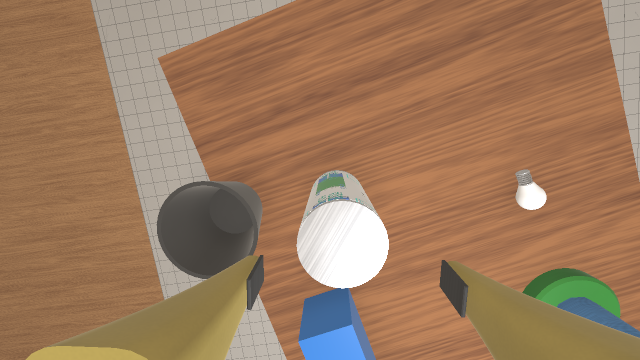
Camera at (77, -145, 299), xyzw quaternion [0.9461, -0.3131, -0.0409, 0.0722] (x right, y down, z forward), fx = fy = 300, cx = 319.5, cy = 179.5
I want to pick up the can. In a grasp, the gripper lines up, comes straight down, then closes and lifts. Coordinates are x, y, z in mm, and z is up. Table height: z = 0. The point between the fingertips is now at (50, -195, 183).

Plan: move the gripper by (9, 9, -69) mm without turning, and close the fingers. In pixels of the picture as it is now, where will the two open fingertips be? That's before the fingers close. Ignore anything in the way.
(290, 199) and (404, 202)

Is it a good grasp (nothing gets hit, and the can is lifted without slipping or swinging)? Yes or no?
No
